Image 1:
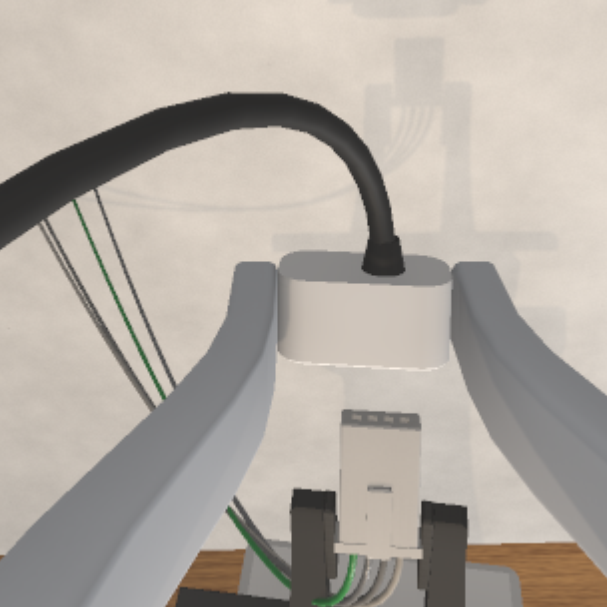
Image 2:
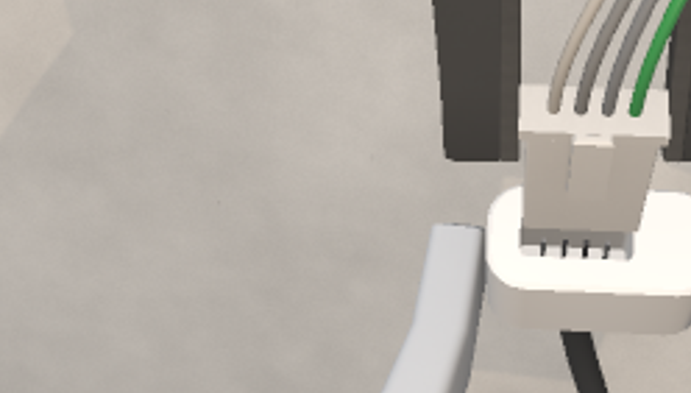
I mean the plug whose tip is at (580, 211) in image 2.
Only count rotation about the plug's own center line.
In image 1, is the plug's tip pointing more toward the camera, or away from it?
Toward
